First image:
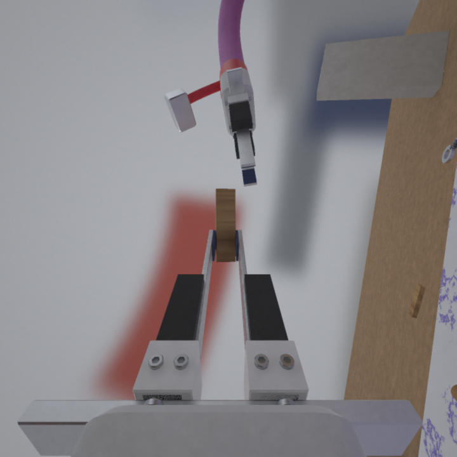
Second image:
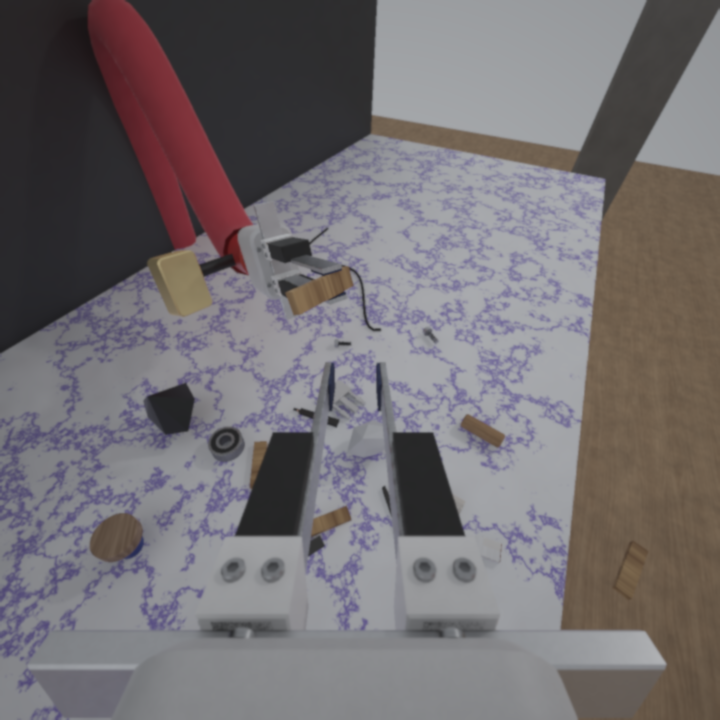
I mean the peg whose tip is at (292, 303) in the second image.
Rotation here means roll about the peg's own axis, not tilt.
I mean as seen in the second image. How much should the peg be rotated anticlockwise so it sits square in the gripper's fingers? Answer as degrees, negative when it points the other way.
-8
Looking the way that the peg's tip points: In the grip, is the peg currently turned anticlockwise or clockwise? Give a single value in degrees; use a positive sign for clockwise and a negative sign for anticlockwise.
8
